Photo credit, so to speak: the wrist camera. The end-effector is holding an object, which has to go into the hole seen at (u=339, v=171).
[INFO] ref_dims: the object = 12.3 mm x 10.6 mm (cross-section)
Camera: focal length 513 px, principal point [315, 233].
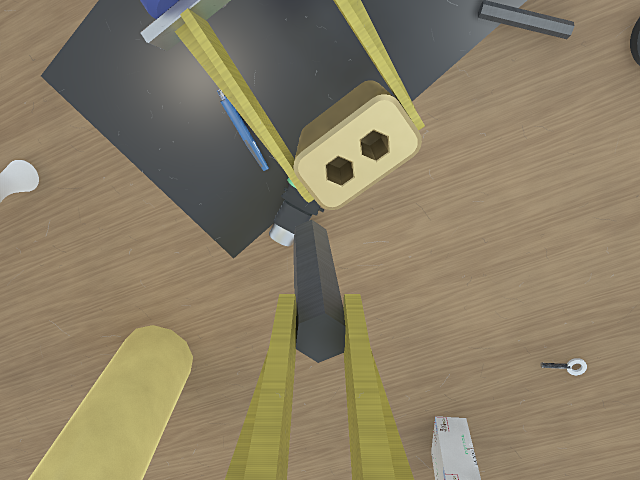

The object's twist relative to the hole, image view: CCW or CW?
CW
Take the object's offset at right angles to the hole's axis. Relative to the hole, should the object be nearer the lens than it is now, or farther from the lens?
Nearer
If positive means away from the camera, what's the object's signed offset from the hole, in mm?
+9 mm
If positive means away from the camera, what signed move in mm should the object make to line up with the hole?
-9 mm
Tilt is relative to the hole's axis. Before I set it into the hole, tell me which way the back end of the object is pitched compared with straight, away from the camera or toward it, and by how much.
Toward the camera by 2°
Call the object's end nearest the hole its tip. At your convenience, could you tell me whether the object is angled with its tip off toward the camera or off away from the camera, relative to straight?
Away
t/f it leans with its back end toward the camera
true
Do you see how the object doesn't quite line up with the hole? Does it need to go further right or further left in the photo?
It needs to go further right.
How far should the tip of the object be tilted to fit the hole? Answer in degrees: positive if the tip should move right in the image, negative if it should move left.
+4°
